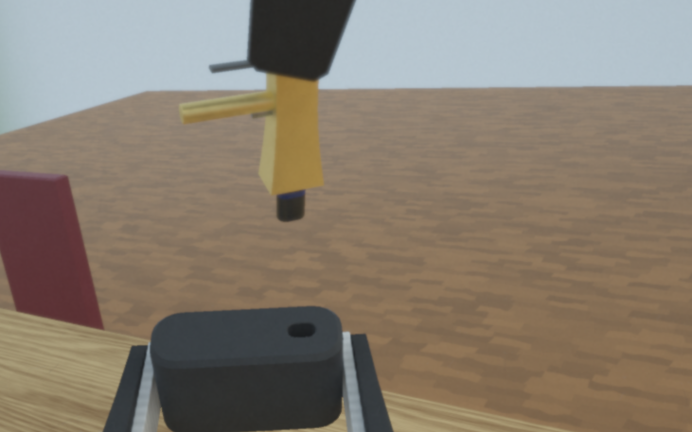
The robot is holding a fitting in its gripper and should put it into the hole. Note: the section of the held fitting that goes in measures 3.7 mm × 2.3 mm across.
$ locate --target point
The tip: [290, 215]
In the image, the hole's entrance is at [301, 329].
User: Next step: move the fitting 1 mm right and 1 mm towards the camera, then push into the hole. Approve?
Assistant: No. That move goes the wrong way. Swing the fitting's tail end 2.3° left, pivoting on its tip. Roll it 17.5° clockwise, as seen from its tail end. Shift the fitting 1 mm right and 1 mm away from the camera. Then push it straight in.
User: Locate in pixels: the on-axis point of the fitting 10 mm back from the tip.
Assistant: [291, 148]
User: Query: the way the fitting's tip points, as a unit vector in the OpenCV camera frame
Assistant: [-0.03, 0.77, 0.63]
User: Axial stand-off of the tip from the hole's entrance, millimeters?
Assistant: 22 mm
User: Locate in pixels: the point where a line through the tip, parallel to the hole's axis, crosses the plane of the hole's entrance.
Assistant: [295, 335]
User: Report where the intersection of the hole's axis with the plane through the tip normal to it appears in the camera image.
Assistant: [297, 210]
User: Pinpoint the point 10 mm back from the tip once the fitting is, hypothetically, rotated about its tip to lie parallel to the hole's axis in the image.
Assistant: [287, 149]
